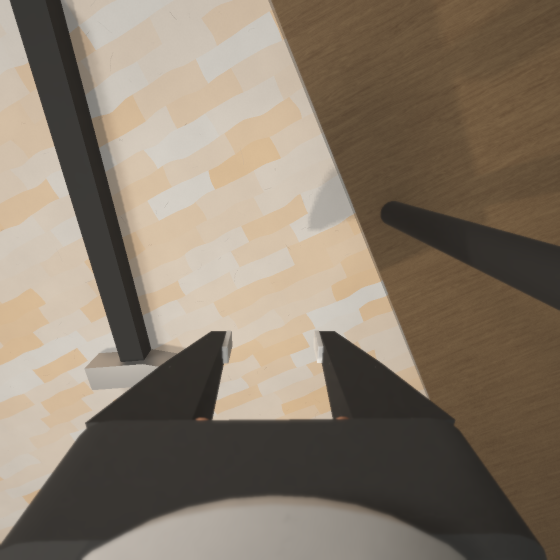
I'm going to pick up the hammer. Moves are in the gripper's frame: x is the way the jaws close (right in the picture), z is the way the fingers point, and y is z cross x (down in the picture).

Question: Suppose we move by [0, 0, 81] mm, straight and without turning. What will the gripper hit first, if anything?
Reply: Nothing
